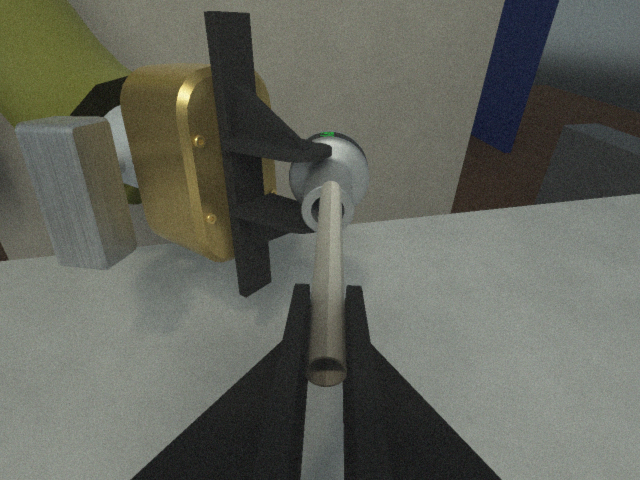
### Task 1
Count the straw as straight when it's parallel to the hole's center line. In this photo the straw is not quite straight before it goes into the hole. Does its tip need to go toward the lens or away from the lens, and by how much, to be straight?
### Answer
Away from the lens, 2°
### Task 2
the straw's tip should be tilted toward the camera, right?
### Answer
no
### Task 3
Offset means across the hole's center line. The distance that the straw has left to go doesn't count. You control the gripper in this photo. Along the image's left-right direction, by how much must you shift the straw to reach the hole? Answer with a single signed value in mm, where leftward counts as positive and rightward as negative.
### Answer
+1 mm
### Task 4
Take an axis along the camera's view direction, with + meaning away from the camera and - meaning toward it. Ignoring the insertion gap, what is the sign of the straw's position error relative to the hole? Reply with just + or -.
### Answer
-
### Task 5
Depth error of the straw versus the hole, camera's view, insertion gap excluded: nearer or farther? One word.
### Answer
nearer
